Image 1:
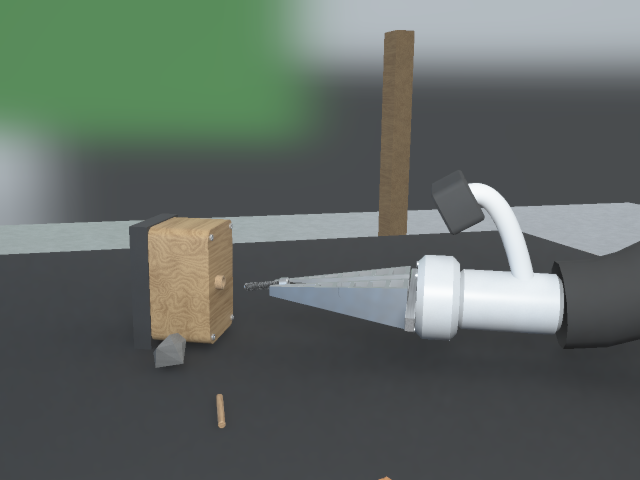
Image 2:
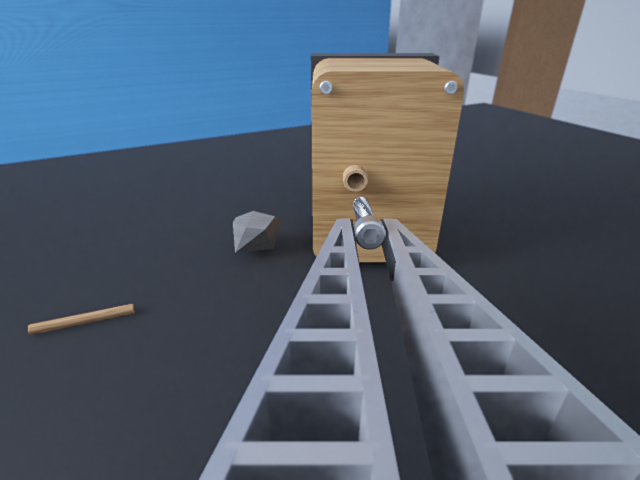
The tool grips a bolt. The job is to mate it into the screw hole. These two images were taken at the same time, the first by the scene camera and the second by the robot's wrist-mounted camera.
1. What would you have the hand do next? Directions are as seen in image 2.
Tilt the bolt's tail end 8 degrees away from the camera, pivoting on its tip. Move the bolt 2.8 mm towards the camera. Then push it straight in.
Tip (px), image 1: (245,287)
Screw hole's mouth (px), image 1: (223,282)
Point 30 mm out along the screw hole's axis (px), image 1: (263,284)
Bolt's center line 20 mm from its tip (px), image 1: (272,284)
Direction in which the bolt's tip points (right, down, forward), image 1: [-0.98, 0.09, 0.17]
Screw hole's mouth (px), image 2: (355,181)
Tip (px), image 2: (360,204)
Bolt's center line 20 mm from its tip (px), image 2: (366,222)
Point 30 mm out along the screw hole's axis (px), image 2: (362,214)
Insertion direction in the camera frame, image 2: [0.00, -0.51, 0.86]
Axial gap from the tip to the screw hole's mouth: 16.4 mm
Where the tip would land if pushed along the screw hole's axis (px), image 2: (357,187)
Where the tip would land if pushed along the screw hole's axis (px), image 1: (223,285)
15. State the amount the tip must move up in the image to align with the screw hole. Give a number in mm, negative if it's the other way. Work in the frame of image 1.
2.4
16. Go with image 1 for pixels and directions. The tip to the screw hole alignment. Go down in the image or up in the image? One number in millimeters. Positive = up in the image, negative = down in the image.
2.4
